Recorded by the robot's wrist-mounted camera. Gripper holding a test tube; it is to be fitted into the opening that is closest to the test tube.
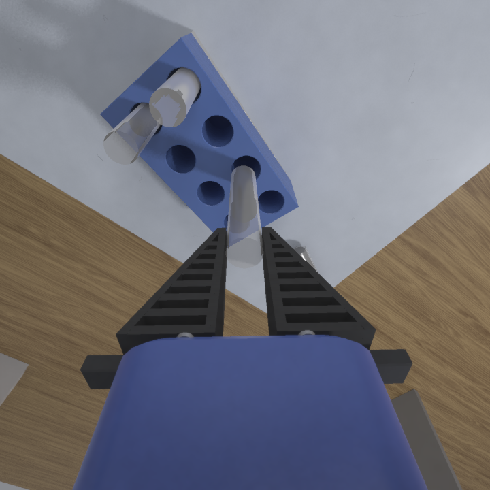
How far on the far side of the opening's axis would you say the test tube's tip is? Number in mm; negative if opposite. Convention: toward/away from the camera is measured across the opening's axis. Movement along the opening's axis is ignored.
3.5

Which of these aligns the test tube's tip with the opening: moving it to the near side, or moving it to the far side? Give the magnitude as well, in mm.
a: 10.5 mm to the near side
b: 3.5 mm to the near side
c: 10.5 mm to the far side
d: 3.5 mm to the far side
b

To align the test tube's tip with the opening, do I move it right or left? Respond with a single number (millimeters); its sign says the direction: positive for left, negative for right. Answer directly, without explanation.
-2.4

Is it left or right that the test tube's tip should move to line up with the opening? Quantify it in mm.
2.4 mm right

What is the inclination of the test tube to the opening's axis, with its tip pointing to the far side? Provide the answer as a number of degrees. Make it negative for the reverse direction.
4

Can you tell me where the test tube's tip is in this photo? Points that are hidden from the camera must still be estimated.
(243, 177)

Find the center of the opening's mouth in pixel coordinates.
(246, 169)

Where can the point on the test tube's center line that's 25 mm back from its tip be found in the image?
(243, 190)

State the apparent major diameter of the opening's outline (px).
29

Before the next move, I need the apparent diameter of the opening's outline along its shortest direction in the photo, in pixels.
27

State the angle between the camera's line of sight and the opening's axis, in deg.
24

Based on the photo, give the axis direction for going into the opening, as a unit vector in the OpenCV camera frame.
[-0.01, -0.61, 0.79]

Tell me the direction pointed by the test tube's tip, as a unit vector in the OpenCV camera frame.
[-0.01, -0.56, 0.83]

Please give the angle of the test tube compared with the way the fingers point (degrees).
0

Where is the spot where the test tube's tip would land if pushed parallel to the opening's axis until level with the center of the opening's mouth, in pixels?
(243, 174)
